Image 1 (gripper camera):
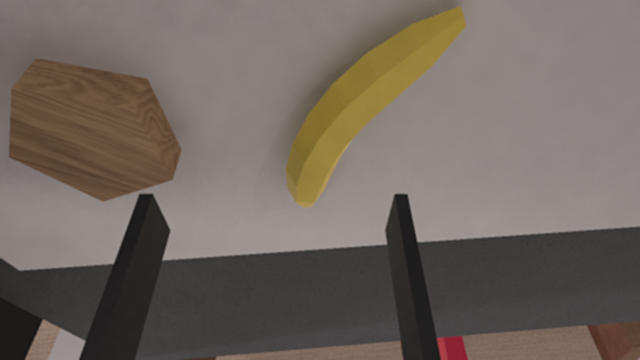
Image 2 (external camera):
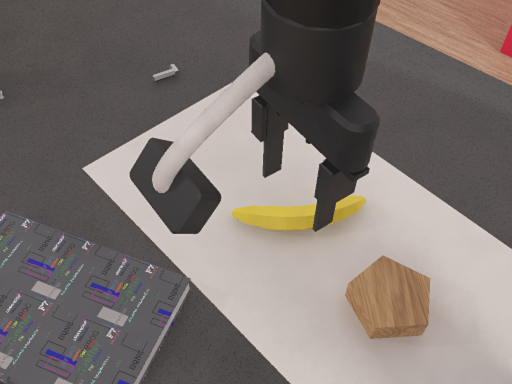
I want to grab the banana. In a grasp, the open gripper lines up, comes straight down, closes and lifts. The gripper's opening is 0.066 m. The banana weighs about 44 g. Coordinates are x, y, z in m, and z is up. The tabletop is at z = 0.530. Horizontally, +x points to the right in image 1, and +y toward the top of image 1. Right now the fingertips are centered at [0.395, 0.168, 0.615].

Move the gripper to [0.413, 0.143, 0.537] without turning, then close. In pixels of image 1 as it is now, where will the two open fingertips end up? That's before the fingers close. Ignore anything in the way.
[260, 107] and [400, 107]

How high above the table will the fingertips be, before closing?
0.007 m

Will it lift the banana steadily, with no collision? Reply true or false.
true
